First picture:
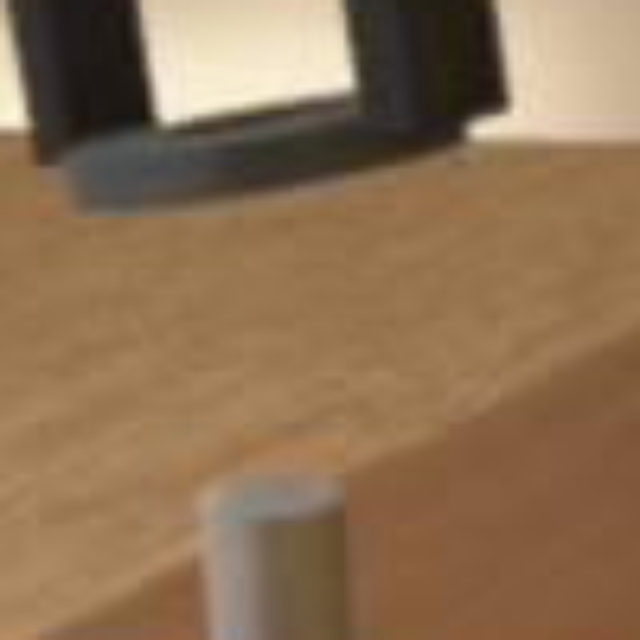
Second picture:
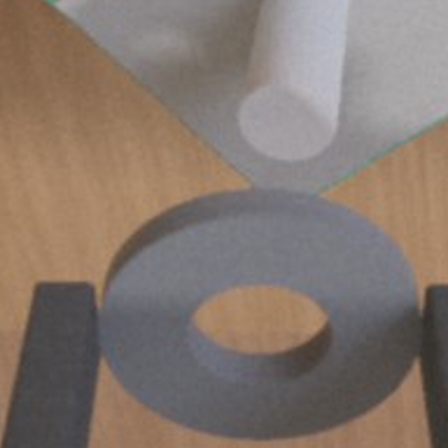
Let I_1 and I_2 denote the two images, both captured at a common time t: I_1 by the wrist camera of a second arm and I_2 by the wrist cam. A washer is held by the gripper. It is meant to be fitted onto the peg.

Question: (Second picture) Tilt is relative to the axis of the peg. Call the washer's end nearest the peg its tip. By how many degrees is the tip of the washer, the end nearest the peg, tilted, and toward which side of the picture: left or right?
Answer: 6° to the left
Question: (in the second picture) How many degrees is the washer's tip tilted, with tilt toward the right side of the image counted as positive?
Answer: -6°
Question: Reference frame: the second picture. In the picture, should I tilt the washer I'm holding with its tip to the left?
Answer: No
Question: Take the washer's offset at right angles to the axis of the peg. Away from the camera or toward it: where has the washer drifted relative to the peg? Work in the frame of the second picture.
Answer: Away from it
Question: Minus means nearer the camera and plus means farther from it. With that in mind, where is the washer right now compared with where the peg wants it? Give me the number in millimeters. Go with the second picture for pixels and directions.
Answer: +3 mm
